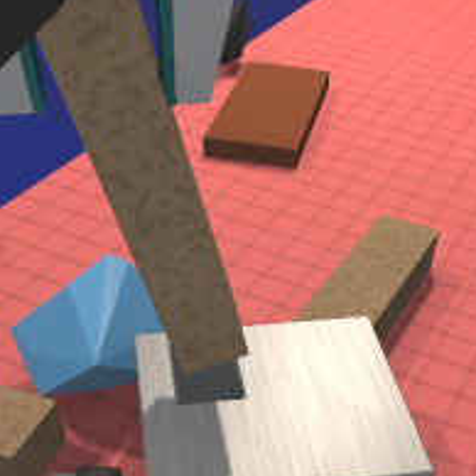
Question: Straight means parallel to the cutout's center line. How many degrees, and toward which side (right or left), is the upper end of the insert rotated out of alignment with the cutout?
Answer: 15° to the left

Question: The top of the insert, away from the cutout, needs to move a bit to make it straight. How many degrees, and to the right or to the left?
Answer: 15° to the right

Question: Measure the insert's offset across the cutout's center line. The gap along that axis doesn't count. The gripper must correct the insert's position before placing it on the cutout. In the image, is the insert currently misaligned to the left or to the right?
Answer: To the right

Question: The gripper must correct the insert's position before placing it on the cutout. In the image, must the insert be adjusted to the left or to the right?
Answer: To the left

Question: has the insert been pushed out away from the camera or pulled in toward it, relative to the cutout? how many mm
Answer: pulled in toward the camera, 7 mm

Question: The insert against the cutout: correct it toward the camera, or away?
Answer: away

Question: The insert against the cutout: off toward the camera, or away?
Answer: toward the camera
